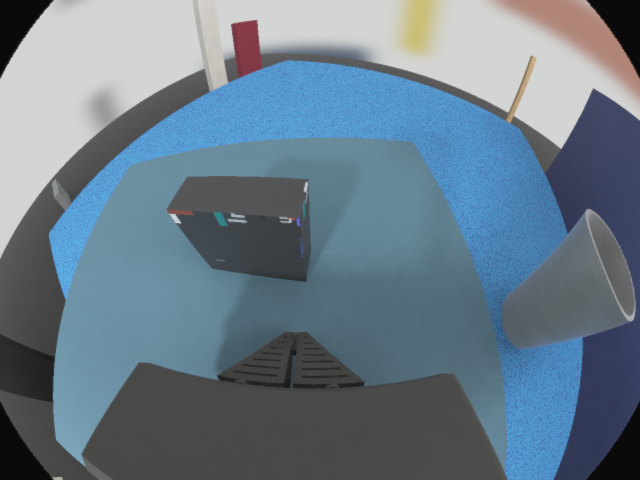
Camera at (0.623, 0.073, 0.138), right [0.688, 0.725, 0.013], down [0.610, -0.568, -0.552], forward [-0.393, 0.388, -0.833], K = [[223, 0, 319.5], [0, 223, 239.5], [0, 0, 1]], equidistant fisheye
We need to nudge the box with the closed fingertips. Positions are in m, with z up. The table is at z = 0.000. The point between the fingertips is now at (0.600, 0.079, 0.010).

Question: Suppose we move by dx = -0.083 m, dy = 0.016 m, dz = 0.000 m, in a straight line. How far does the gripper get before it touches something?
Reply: About 0.046 m
